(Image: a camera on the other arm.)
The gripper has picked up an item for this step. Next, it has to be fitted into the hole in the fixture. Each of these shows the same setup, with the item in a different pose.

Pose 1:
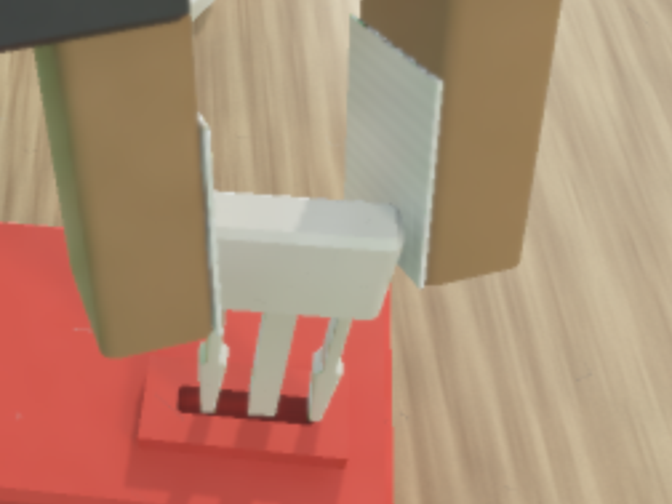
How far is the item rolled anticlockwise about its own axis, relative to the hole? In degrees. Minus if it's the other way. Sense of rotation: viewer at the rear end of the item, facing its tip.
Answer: +2

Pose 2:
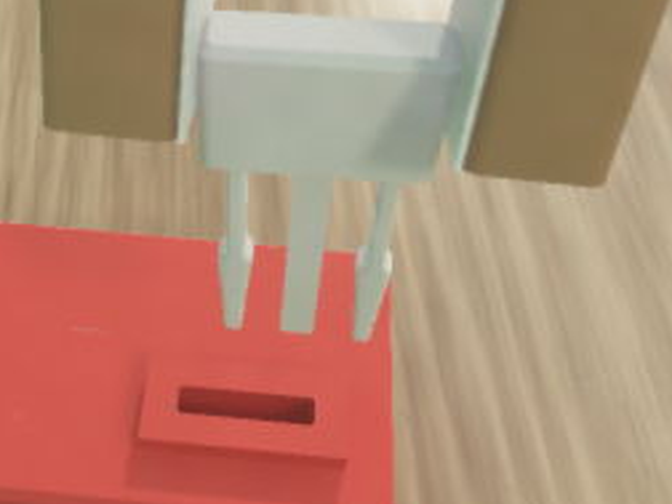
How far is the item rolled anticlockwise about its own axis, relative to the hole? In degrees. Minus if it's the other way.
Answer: -2

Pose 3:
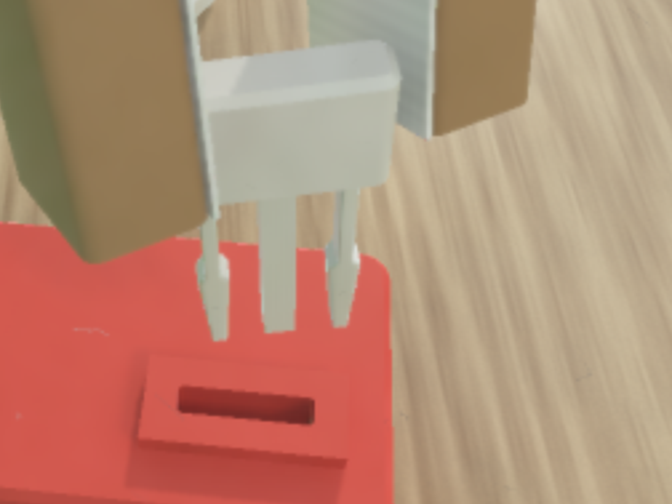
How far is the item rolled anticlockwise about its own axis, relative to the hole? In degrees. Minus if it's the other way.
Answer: +10

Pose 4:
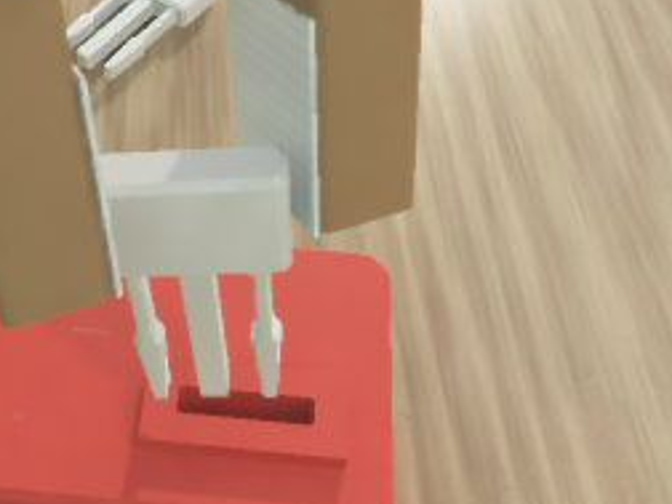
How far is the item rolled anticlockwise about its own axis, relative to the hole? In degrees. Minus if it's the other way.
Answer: +3

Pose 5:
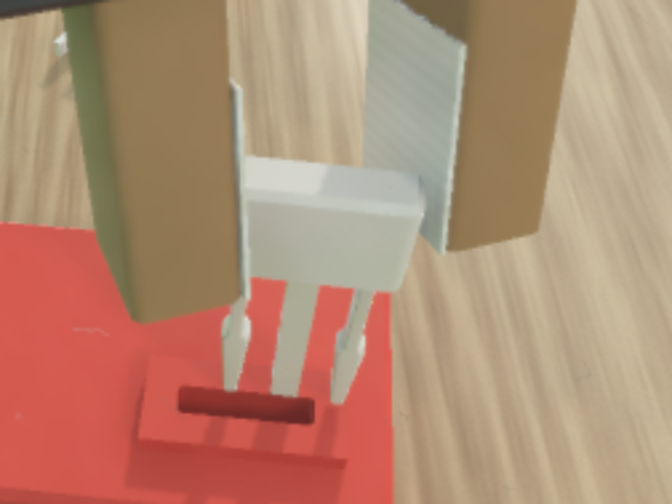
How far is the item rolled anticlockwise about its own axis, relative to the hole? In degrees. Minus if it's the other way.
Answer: -2

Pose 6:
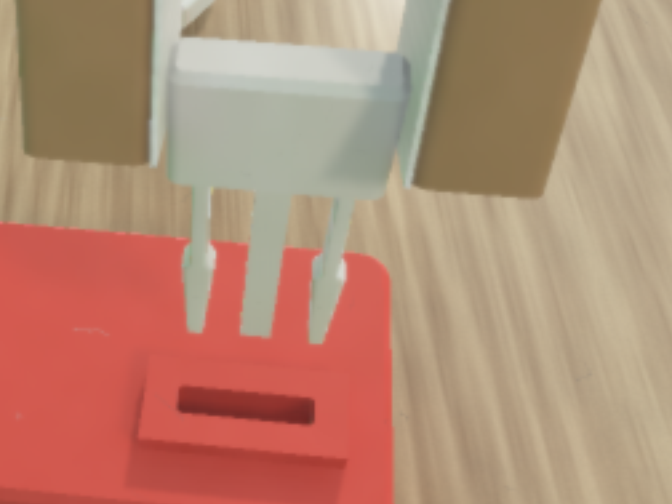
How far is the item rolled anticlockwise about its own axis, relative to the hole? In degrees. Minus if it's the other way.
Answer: 0

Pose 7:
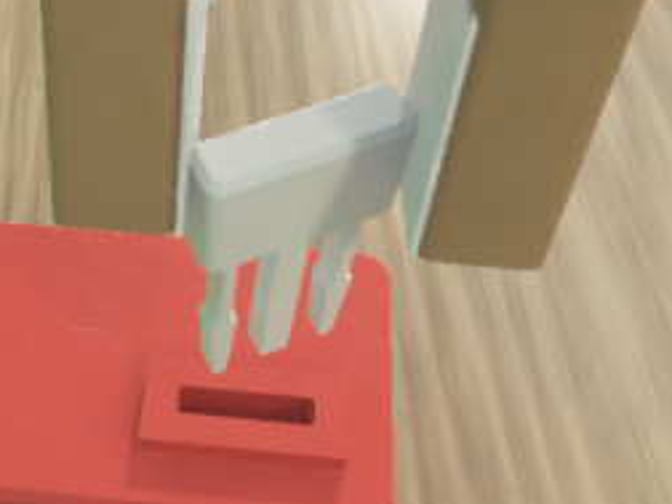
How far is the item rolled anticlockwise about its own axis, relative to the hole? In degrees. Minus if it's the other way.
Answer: +29

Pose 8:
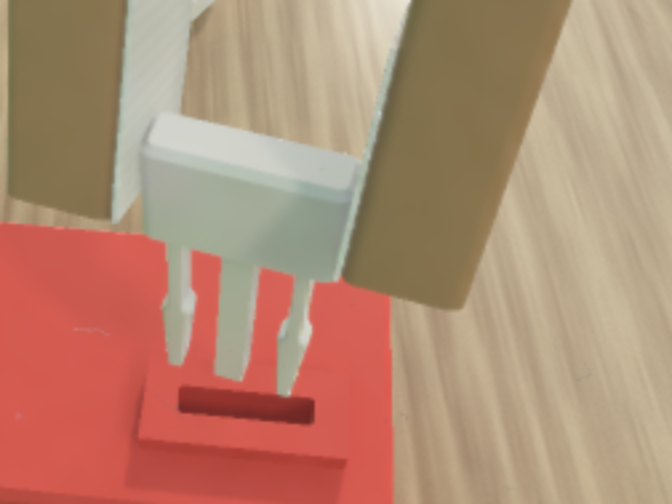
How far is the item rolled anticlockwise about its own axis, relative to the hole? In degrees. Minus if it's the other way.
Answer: -12
